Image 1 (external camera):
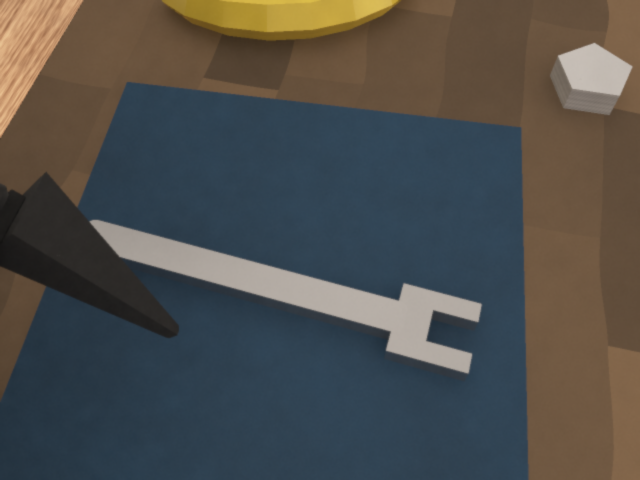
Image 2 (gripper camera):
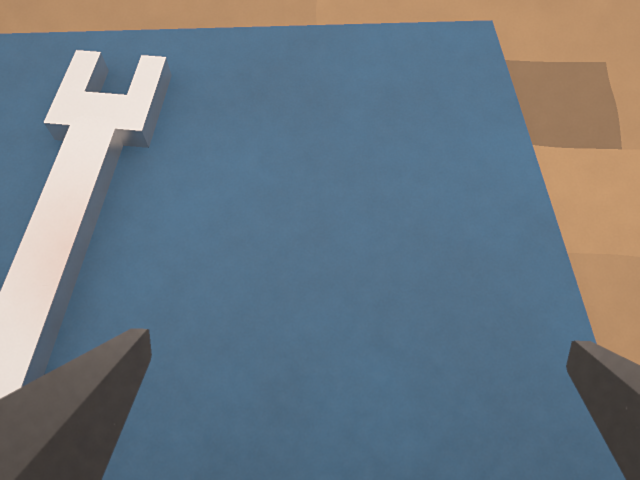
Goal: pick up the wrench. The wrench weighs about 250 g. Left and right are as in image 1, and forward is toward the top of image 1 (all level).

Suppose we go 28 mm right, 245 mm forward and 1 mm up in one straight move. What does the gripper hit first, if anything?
Nothing
